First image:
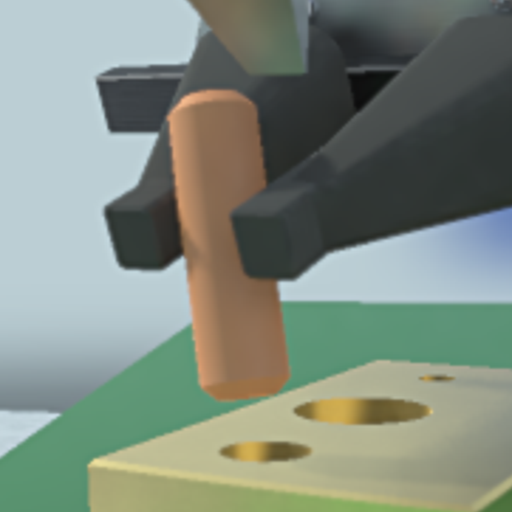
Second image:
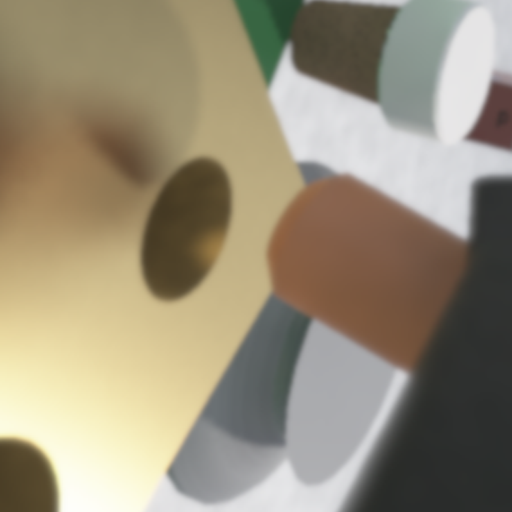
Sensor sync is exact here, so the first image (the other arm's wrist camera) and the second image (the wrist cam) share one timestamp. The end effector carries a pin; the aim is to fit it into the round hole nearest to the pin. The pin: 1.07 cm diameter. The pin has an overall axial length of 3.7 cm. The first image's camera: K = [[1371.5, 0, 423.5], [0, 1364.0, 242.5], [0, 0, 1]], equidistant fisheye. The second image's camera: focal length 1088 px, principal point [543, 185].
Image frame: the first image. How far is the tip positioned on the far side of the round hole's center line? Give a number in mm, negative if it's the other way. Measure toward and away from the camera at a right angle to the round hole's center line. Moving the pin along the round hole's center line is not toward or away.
-2.7
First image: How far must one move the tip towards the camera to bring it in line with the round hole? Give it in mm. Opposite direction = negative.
-2.7
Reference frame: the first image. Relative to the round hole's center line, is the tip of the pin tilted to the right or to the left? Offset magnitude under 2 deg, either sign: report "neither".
Right
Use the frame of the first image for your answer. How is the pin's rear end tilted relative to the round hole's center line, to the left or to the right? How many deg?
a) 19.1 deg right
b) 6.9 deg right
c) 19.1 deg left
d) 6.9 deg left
d
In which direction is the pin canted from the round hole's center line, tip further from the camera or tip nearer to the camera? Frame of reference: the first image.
Nearer
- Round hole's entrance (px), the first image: [265, 451]
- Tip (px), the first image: [247, 397]
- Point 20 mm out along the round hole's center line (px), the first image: [264, 286]
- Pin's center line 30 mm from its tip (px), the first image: [216, 149]
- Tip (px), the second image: [294, 222]
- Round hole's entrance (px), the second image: [189, 229]
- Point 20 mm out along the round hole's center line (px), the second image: [430, 302]
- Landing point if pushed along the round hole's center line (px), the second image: [213, 199]
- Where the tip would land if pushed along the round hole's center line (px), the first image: [248, 456]
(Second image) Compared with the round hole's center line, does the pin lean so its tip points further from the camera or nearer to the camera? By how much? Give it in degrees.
Nearer, 7.5 deg
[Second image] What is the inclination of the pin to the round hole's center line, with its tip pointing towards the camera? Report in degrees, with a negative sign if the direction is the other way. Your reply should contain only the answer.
+7.5
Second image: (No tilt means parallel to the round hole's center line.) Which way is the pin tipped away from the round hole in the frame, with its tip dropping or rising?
rising
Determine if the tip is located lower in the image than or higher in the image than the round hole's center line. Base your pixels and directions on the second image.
Higher
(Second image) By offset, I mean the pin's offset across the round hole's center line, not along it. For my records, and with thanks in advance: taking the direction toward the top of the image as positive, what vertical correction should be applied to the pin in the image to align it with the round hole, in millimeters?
-2.7 mm
